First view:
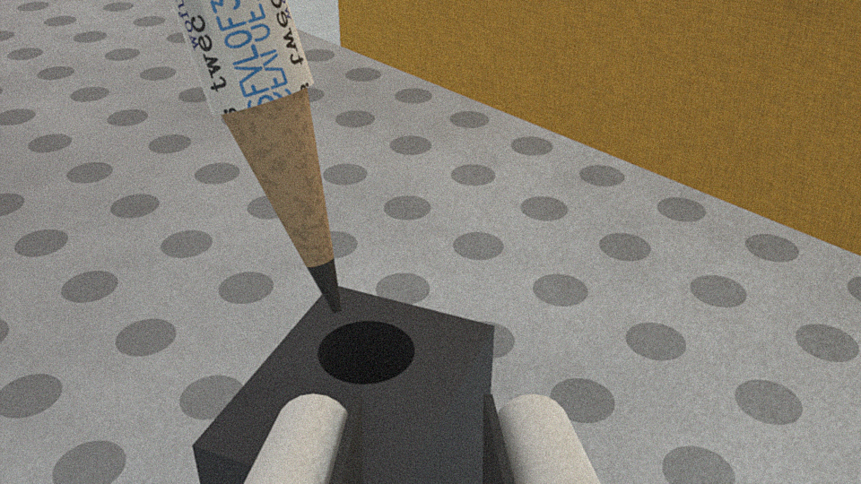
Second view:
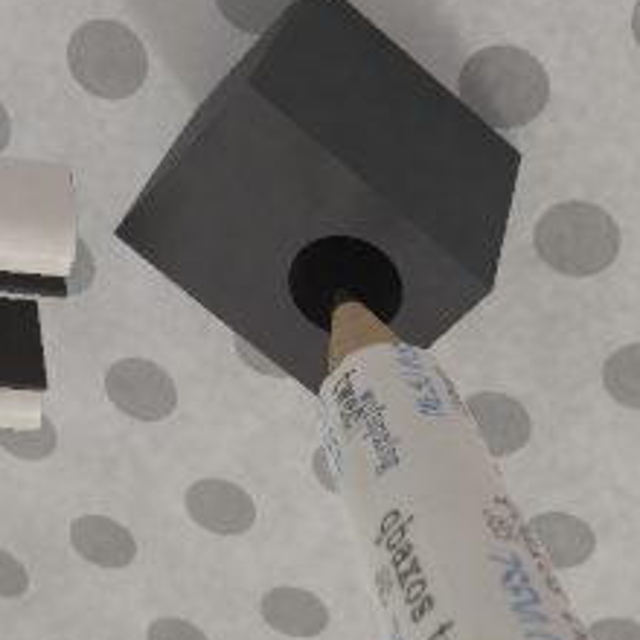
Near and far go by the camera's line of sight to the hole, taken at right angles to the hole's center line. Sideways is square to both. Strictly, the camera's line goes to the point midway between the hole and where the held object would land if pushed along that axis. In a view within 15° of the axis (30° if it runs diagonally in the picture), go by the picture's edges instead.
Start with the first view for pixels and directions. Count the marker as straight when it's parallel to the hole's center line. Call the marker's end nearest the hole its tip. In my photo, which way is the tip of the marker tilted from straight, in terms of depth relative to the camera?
Toward the camera

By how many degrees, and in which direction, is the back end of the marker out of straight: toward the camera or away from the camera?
17°, away from the camera

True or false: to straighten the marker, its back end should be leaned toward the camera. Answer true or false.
true

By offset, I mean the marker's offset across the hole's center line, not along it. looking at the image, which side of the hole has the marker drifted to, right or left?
left

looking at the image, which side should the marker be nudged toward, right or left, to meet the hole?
right

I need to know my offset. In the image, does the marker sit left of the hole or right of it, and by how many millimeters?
Left of it, 4.7 mm

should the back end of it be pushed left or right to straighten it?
right
